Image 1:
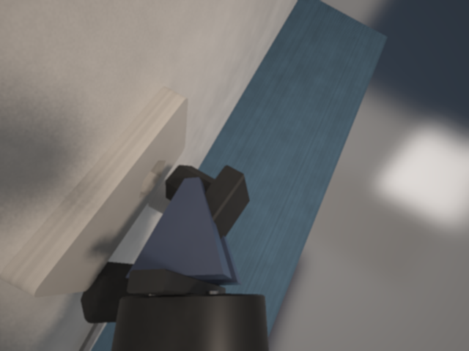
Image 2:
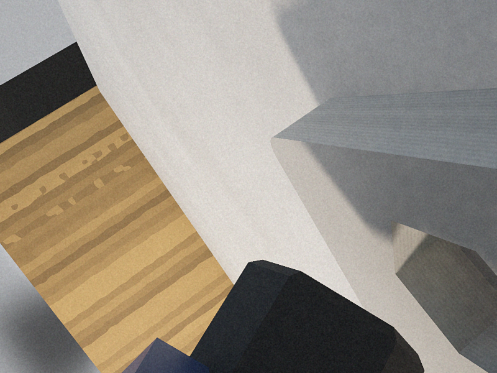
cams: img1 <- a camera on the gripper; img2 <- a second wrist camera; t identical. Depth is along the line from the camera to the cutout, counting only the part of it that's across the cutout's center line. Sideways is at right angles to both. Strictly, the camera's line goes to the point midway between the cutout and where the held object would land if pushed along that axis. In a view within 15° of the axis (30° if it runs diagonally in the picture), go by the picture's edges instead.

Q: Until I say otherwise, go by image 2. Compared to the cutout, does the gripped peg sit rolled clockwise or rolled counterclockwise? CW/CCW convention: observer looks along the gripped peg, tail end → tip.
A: counterclockwise
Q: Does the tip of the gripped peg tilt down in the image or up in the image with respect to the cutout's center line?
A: up
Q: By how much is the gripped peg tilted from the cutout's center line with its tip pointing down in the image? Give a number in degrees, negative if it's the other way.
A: -21
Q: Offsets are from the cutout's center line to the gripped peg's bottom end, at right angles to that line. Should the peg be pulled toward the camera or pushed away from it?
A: pulled
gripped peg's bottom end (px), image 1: (177, 180)
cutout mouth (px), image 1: (152, 178)
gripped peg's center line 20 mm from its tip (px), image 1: (204, 197)
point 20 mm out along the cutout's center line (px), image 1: (185, 196)
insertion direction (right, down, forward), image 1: [-0.88, -0.47, -0.01]
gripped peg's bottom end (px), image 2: (337, 304)
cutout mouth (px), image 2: (465, 311)
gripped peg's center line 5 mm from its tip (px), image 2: (316, 342)
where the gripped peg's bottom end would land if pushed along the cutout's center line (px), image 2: (402, 253)
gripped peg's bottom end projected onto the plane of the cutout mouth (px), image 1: (161, 171)
